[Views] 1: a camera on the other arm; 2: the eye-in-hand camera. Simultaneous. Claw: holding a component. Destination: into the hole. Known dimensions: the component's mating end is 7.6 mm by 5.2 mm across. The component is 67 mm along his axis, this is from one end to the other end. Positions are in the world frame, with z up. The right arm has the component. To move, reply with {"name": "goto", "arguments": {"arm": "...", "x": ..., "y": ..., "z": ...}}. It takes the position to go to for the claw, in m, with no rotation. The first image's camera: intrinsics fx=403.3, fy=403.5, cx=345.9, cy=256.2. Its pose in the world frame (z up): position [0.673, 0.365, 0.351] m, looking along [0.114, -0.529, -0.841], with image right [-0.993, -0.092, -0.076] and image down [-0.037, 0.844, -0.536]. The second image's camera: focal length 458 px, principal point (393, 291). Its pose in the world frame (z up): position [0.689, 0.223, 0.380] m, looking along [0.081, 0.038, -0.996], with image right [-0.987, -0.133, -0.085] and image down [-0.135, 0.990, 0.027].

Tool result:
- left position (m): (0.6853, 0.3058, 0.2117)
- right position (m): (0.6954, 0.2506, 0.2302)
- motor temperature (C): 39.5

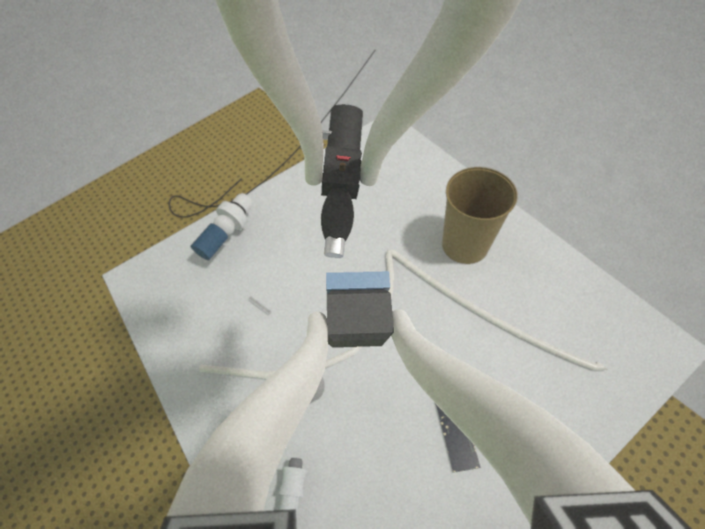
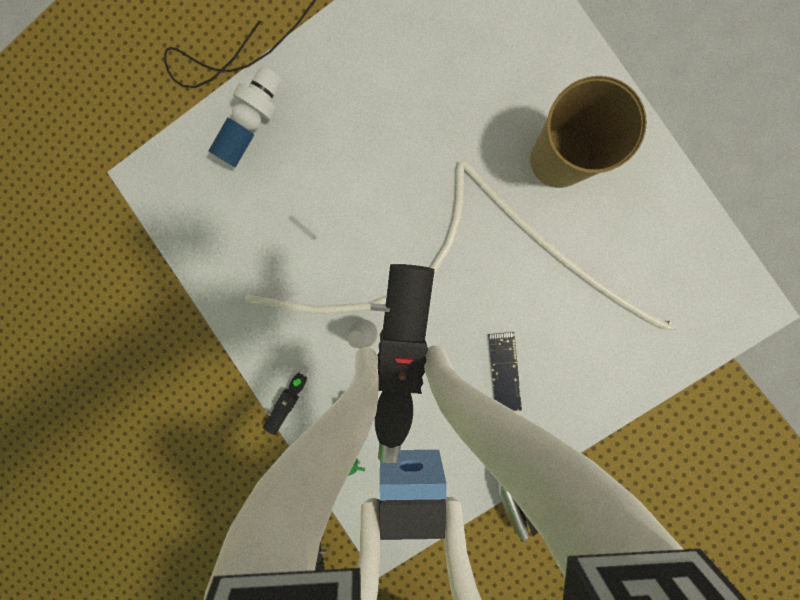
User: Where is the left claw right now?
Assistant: (0.6853, 0.3058, 0.2117)
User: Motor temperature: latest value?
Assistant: 39.5 C
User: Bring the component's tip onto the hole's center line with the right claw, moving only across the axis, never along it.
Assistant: {"name": "goto", "arguments": {"arm": "right", "x": 0.6881, "y": 0.2481, "z": 0.2227}}
